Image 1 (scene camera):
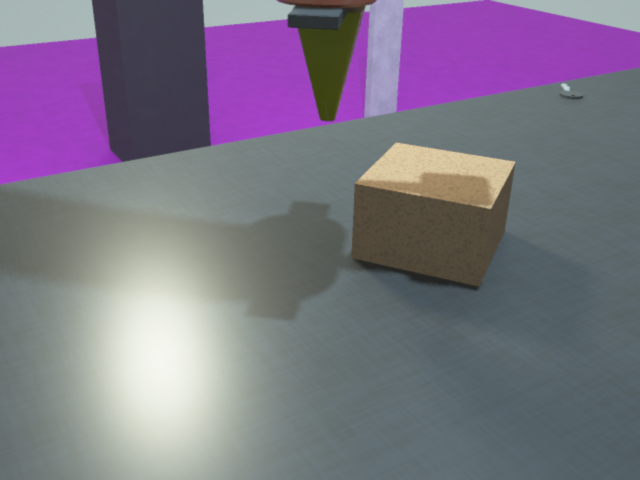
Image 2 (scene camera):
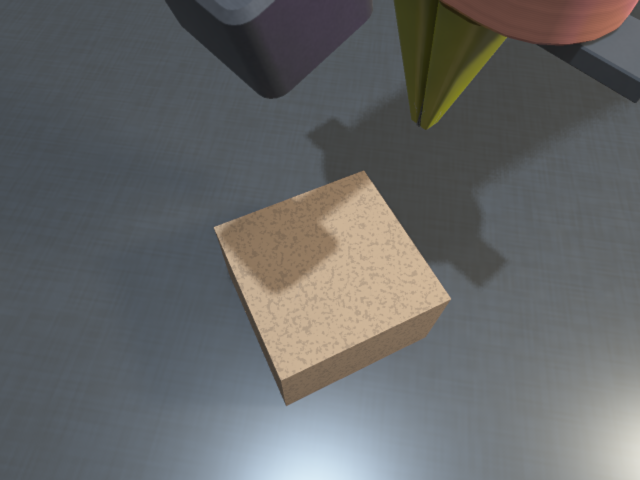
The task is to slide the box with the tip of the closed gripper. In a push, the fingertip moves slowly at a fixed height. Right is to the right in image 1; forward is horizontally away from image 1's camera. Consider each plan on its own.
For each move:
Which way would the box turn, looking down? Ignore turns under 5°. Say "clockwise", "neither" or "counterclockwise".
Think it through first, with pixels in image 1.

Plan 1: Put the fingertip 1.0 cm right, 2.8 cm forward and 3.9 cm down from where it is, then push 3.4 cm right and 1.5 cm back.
Center of mass: [434, 209]
Path: [342, 167] to [400, 177]
Looking along the push, its line passes 0.1 cm left of the center of mass.
That leaves almost no lever to turn it.
Answer: neither

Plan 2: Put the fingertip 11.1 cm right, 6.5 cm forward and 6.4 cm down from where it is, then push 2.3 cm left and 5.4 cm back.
Center of mass: [434, 209]
Path: [489, 183] to [470, 217]
Looking along the push, its line passes 1.9 cm left of the center of mass.
Pushing on the left turns it clockwise.
Answer: clockwise

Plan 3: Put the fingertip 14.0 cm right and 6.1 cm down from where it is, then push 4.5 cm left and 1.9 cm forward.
Center of mass: [434, 209]
Path: [561, 222] to [479, 207]
Looking along the push, its line passes 2.8 cm right of the center of mass.
Pushing on the right turns it counterclockwise.
Answer: counterclockwise
